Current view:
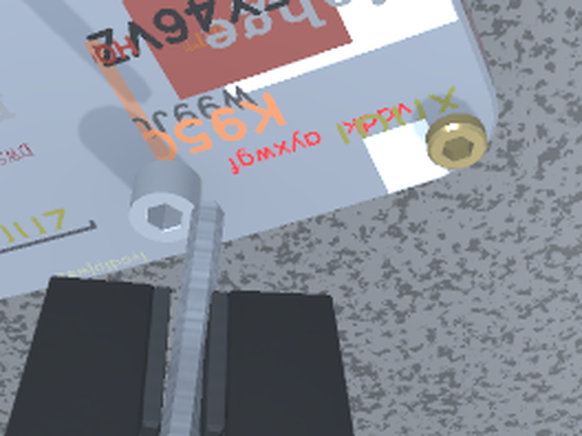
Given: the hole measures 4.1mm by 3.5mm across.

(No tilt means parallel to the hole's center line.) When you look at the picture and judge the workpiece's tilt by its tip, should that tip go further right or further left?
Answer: The tip should go further left.

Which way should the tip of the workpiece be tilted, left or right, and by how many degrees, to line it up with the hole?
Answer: Left, 1.8 degrees

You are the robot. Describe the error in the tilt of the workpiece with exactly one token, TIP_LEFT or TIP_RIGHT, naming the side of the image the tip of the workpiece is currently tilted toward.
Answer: TIP_RIGHT

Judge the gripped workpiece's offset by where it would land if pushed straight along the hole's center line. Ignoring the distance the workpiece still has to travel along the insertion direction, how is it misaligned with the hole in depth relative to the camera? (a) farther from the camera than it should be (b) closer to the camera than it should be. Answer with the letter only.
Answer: b

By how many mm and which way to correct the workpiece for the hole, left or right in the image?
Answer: 4 mm left
